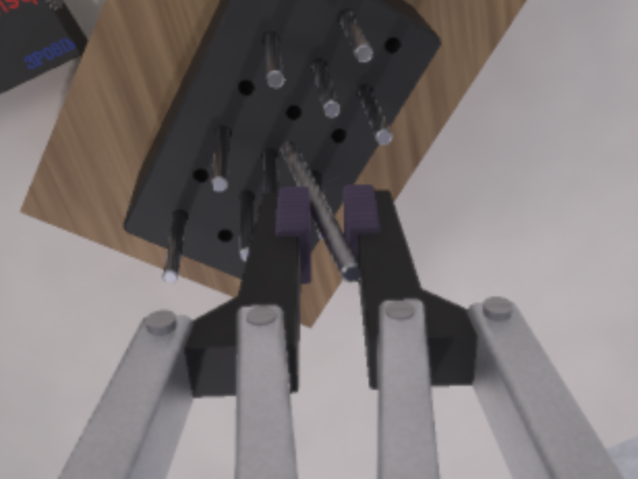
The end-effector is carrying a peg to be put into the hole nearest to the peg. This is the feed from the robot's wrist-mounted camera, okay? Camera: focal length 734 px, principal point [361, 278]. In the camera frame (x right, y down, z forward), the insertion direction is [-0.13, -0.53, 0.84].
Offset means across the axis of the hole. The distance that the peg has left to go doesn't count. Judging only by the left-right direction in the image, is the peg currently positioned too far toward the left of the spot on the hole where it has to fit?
Yes
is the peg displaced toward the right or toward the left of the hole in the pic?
toward the left
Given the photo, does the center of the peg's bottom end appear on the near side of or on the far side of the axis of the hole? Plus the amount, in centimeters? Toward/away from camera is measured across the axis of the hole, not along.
0.30 cm to the near side
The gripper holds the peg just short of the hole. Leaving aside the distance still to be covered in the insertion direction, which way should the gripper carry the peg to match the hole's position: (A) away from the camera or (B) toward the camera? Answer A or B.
A
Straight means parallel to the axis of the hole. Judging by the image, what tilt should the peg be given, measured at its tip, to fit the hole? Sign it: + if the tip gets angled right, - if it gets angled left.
8°
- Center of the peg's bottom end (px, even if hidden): [288, 148]
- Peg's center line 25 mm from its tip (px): [309, 189]
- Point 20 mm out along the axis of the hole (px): [298, 138]
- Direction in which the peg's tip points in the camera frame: [-0.27, -0.51, 0.82]
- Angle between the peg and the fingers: 12°
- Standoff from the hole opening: 3.29 cm
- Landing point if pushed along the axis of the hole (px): [282, 104]
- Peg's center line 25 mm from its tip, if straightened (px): [294, 191]
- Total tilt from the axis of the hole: 8°
